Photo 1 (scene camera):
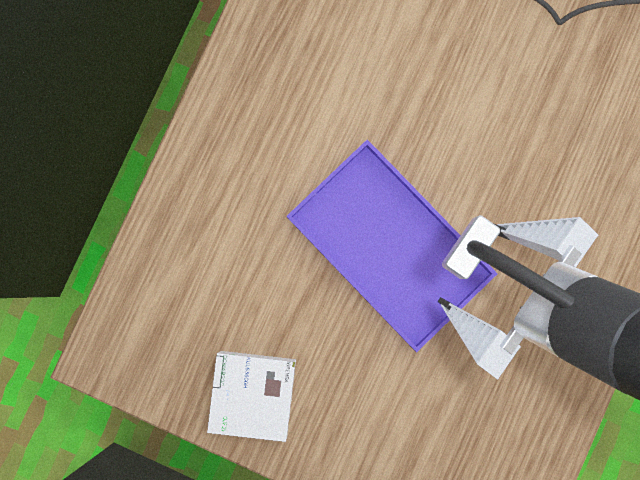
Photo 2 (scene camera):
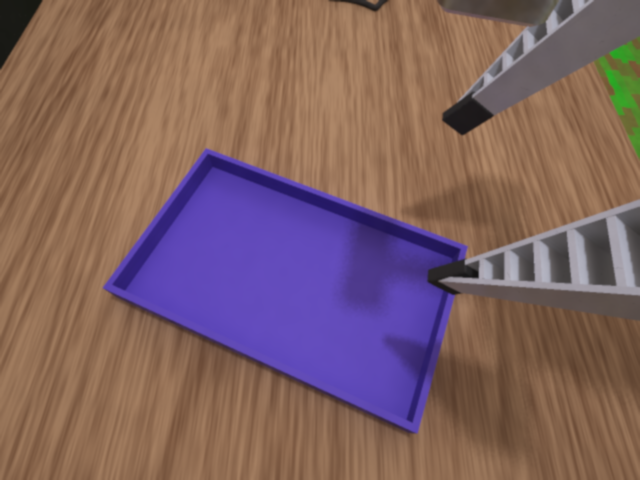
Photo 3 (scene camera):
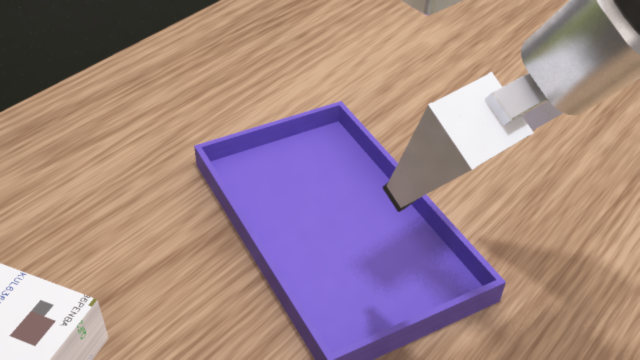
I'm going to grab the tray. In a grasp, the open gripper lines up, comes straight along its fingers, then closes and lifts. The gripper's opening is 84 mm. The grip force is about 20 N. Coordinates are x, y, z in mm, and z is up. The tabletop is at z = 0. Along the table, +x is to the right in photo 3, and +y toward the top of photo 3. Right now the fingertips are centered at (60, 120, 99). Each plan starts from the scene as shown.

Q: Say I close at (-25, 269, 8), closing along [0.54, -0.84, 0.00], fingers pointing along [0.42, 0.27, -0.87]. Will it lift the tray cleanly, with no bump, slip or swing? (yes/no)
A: yes

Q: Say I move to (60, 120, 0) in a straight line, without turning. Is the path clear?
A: No

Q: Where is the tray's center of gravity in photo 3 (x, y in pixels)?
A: (335, 222)
